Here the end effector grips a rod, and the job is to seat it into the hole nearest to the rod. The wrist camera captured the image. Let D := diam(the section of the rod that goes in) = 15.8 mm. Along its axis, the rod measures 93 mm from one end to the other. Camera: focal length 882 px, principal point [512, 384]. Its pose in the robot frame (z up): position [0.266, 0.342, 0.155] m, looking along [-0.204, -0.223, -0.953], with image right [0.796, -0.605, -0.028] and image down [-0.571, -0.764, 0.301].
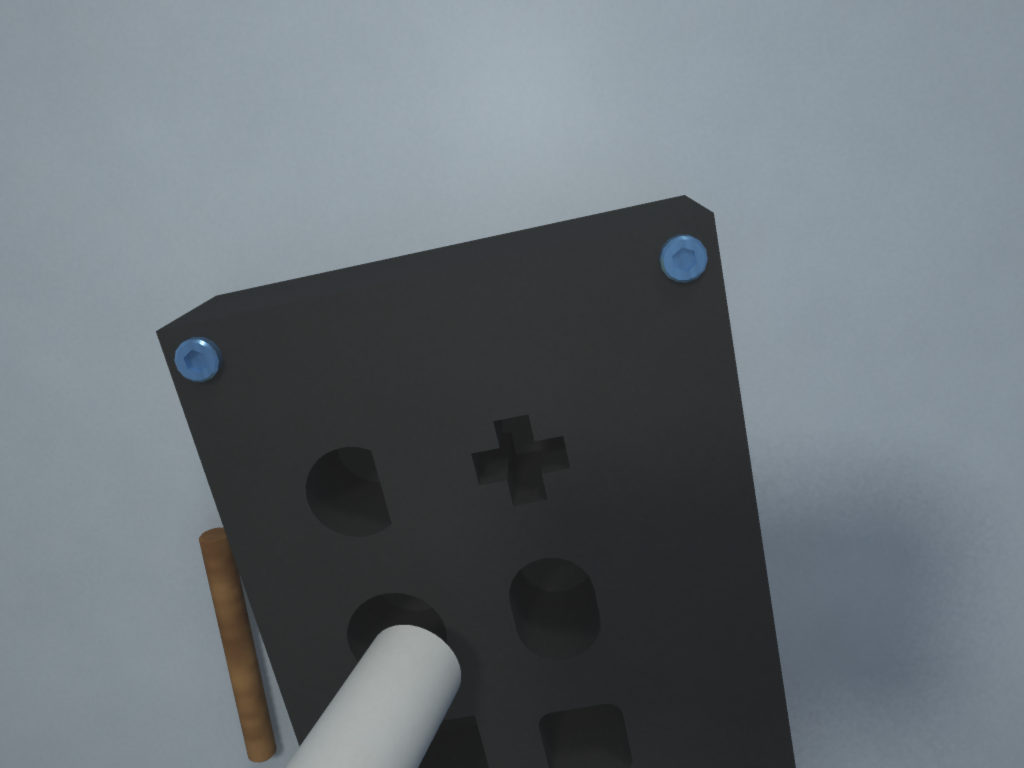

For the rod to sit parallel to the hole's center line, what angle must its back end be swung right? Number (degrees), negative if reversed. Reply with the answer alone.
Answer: +14
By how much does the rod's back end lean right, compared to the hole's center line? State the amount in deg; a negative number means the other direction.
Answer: -14
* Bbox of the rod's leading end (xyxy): [370, 625, 460, 706]
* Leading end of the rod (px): [415, 666]
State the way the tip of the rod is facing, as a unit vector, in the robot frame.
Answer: [0.24, -0.11, -0.96]
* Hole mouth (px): [397, 637]
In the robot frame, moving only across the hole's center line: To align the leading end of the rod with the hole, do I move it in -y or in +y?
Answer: +y
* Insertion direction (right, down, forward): [0.03, -0.30, 0.95]
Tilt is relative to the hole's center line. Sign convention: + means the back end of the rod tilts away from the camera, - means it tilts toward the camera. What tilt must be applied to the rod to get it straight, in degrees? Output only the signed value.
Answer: -7
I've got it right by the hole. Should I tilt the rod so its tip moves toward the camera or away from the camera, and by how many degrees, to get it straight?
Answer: Tip away from the camera, 7°
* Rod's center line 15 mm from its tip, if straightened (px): [401, 728]
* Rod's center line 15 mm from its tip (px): [376, 731]
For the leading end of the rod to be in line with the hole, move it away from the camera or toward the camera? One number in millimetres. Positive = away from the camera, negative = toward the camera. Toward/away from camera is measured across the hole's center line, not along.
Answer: +1
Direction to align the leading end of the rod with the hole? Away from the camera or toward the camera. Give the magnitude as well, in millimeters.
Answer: Away, 1 mm
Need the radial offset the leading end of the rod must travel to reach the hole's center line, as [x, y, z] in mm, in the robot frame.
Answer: [-3.5, 2.4, 0.0]
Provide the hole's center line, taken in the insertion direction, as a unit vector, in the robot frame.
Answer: [0.00, 0.00, -1.00]
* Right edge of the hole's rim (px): [445, 648]
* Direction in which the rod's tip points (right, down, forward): [0.28, -0.35, 0.89]
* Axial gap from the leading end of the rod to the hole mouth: 8 mm
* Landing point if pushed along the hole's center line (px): [421, 636]
